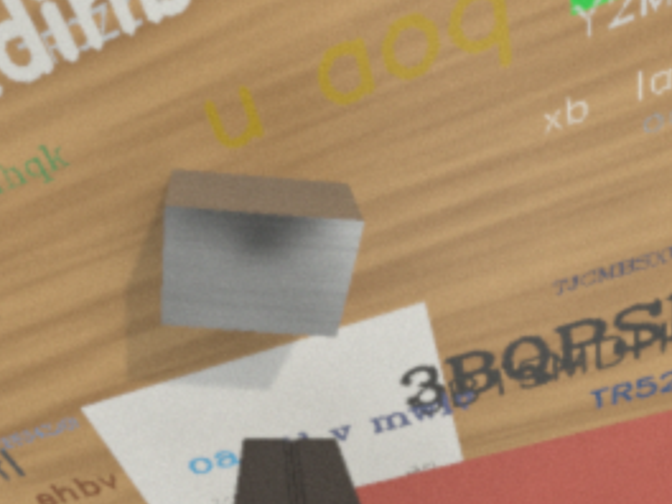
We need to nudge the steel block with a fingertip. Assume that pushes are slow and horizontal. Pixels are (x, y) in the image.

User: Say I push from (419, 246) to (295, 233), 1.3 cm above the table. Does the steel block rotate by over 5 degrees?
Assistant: Yes.
